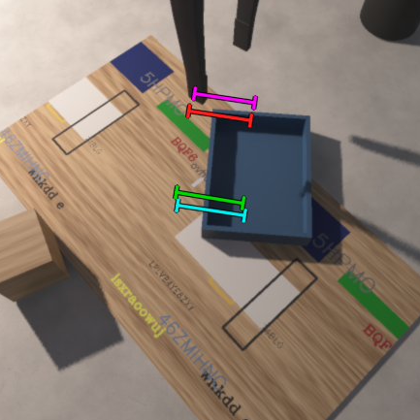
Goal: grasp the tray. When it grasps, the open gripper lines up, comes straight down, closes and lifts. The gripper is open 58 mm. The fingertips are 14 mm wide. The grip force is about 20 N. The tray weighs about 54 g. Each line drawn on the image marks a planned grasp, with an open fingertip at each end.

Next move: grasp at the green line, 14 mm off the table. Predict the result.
It's held firmly, and lifts cleanly.
